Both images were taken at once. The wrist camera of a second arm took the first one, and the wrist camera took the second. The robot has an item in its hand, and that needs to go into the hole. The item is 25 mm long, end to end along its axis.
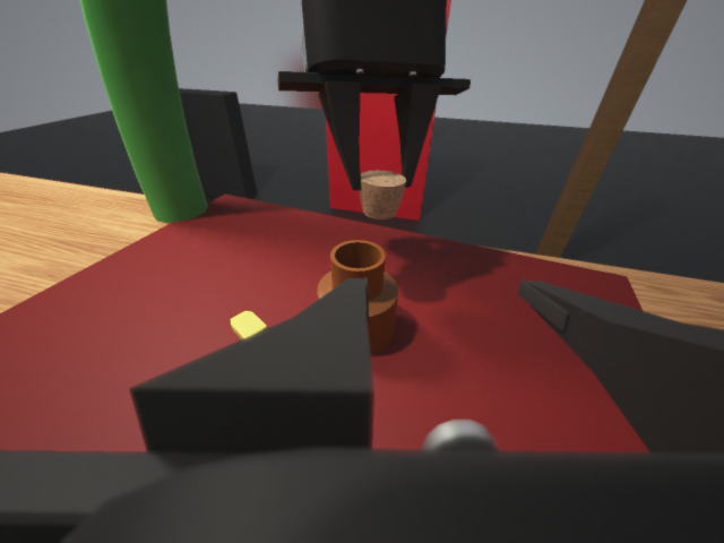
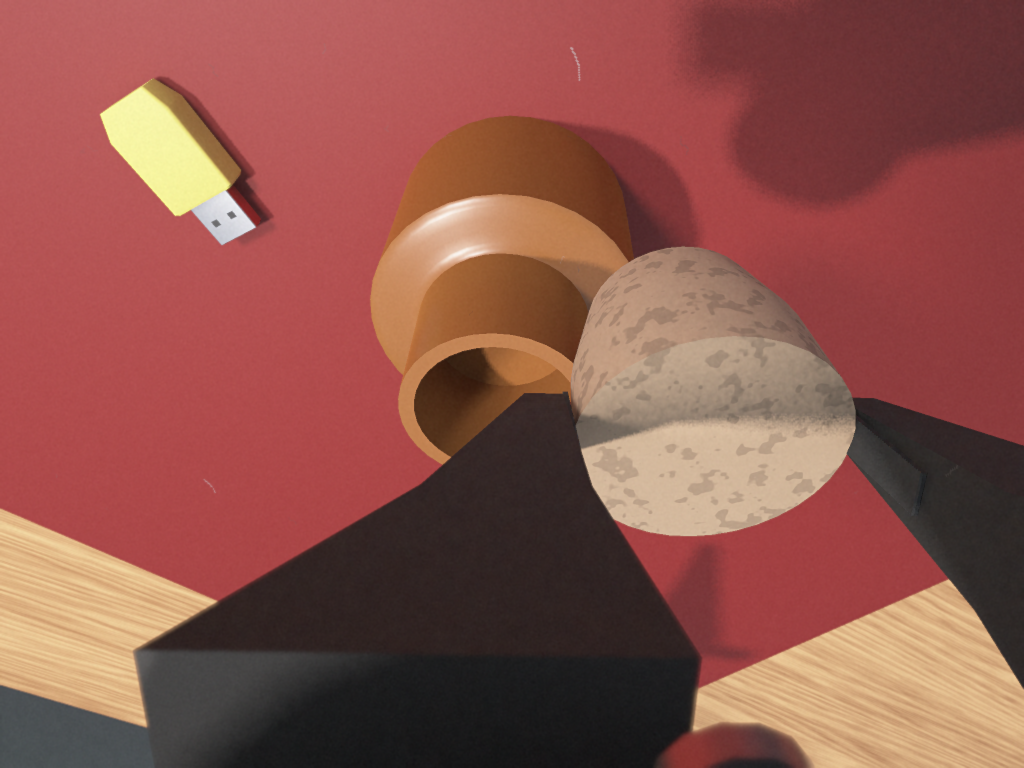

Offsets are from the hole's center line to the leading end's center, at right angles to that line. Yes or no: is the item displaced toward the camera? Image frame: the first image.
No
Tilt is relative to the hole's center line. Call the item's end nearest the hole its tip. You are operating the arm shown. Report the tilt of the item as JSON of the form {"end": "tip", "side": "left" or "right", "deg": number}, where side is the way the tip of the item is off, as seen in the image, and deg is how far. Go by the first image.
{"end": "tip", "side": "left", "deg": 2}
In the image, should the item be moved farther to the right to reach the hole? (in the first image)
No
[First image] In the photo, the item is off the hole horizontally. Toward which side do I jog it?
The left side
